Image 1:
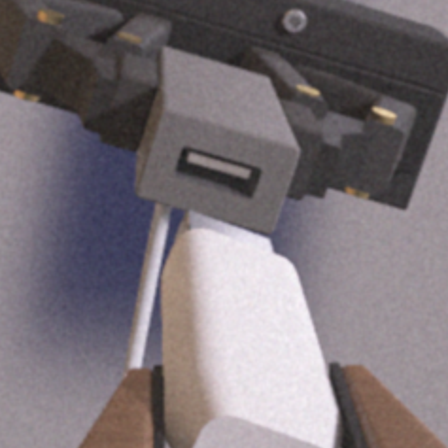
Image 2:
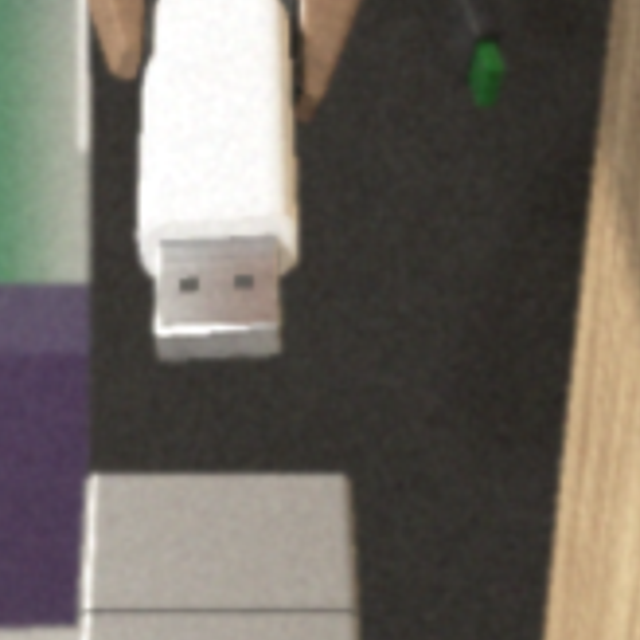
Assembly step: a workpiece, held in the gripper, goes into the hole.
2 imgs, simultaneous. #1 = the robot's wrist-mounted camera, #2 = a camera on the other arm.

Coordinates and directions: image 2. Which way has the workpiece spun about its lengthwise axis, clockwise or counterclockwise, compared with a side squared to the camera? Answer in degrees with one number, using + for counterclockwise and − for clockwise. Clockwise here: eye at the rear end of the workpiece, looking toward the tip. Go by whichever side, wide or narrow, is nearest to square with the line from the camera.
-4.4
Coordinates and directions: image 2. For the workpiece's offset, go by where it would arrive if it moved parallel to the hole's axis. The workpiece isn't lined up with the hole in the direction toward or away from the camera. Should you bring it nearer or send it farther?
Nearer
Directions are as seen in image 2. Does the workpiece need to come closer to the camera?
Yes.
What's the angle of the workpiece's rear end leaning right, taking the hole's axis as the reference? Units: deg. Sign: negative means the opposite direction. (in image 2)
0.0
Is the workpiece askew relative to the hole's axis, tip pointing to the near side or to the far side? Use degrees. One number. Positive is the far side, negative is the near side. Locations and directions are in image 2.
0.0
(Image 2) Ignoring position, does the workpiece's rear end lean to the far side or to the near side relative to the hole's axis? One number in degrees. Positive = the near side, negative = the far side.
0.0
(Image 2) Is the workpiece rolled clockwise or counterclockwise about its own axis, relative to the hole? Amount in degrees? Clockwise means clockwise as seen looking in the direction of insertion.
Clockwise, 4.4 degrees
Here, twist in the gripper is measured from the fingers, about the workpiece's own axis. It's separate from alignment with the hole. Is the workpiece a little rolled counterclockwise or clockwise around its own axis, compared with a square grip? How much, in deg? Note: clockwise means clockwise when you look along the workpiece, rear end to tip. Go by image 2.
Clockwise, 21.8 degrees
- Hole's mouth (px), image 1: [217, 172]
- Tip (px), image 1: [222, 239]
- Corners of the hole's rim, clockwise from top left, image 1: [182, 145], [262, 168], [252, 200], [172, 177]
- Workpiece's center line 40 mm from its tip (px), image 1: [249, 403]
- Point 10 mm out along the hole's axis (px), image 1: [221, 196]
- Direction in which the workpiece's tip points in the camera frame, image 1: [-0.02, -0.16, 0.99]
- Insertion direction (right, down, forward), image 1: [-0.02, -0.16, 0.99]
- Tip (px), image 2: [218, 343]
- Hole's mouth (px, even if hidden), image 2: [218, 518]
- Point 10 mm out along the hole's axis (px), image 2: [218, 426]
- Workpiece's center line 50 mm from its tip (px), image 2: [218, 5]
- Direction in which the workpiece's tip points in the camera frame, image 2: [0.00, 0.83, -0.56]
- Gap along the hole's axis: 21.2 mm
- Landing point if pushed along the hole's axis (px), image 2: [218, 530]
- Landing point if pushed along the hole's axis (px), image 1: [213, 184]
